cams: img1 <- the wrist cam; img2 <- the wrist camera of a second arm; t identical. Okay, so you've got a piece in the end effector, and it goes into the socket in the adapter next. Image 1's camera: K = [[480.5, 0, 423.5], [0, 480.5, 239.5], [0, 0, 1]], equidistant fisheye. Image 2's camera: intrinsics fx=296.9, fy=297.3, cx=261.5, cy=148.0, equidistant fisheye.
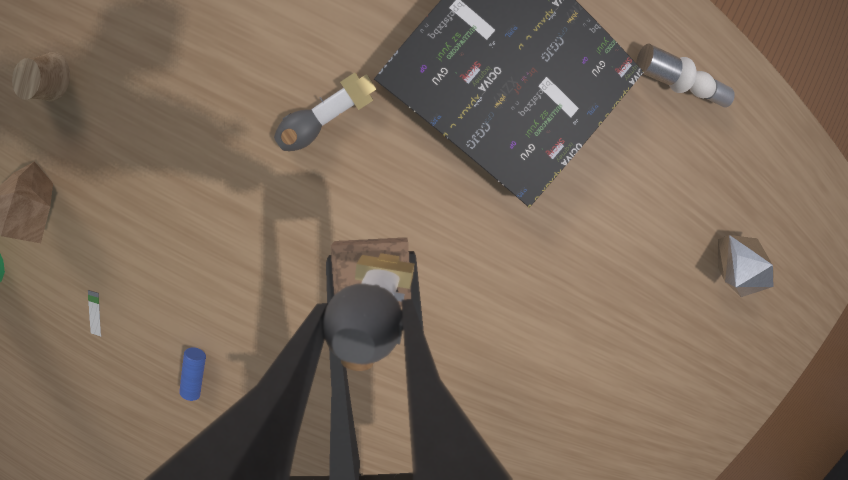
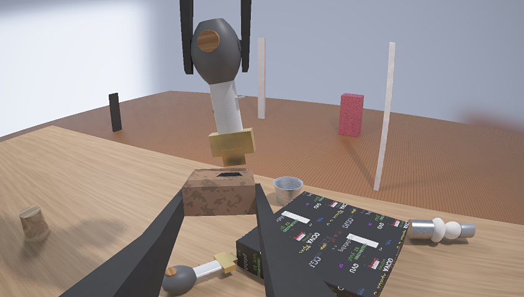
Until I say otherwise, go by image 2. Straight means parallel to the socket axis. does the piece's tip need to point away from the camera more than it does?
no
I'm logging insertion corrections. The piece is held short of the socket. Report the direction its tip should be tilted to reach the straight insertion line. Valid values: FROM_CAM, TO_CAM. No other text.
TO_CAM
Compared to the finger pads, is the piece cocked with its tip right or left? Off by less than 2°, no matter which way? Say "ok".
Right
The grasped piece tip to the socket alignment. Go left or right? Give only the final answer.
Left
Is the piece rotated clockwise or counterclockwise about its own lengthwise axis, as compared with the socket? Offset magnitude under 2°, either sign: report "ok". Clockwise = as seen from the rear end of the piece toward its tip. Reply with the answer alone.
Clockwise
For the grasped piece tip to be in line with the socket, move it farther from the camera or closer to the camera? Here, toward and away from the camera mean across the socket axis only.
Closer
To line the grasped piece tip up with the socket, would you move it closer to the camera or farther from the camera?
Closer
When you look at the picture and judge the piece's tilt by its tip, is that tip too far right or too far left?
The tip is too far right.
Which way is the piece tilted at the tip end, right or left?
Right
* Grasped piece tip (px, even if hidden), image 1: x=389, y=262
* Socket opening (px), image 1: x=383, y=283
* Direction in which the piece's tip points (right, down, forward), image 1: [0.07, -0.28, 0.96]
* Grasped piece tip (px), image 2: x=236, y=163
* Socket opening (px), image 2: x=229, y=174
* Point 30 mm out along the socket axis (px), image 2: x=227, y=109
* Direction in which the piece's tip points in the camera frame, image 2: [0.15, 0.95, 0.29]
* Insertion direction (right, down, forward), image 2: [0.02, 0.99, 0.15]
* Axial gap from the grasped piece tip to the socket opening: 3 mm
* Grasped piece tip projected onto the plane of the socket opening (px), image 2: x=236, y=169
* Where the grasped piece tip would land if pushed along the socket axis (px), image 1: x=389, y=260
